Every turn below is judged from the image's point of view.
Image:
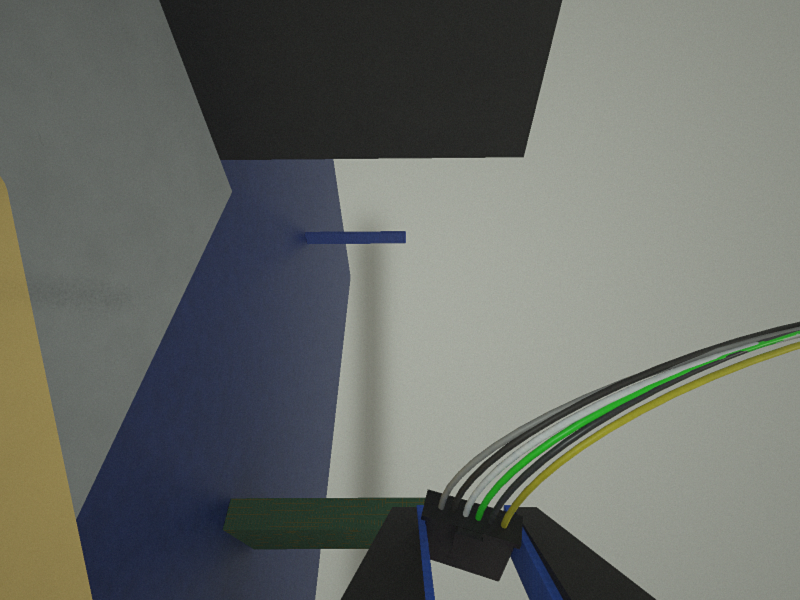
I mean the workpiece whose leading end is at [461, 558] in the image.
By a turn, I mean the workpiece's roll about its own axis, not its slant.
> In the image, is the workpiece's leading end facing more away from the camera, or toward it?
away
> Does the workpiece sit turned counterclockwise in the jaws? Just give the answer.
no
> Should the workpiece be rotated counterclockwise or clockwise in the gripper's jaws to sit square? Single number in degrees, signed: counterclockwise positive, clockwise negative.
17
